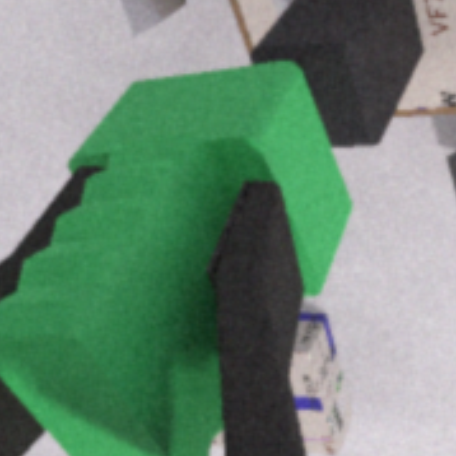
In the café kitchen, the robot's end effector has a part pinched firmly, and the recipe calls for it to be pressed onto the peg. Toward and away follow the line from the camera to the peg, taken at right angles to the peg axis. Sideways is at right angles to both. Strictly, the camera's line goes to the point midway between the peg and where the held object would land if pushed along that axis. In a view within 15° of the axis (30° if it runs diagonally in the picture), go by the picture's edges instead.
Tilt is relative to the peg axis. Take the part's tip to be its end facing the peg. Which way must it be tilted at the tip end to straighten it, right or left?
right

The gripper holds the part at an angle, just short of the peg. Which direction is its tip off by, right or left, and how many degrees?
Left, 3 degrees

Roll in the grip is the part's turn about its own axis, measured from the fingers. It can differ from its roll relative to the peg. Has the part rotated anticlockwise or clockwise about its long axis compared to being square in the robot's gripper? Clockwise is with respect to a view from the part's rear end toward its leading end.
Anticlockwise
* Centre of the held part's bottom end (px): [246, 150]
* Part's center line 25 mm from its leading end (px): [196, 239]
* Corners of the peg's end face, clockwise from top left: [255, 62], [346, 56], [370, 142], [285, 146]
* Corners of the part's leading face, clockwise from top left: [125, 81], [297, 58], [356, 211], [204, 227]
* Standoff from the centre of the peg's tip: 19 mm
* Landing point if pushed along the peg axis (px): [283, 96]
